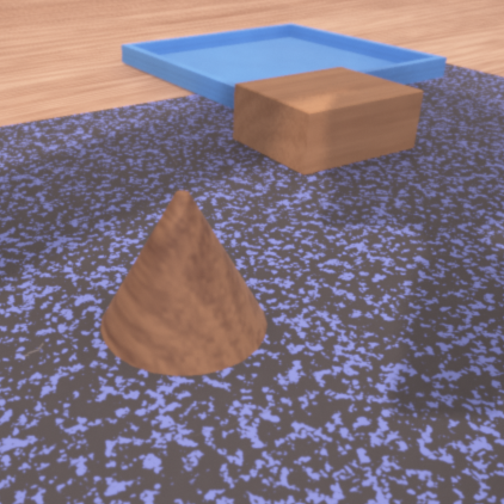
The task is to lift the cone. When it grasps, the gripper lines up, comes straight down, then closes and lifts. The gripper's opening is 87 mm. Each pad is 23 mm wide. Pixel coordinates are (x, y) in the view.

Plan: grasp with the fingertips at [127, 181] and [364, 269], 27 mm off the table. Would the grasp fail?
Yes.
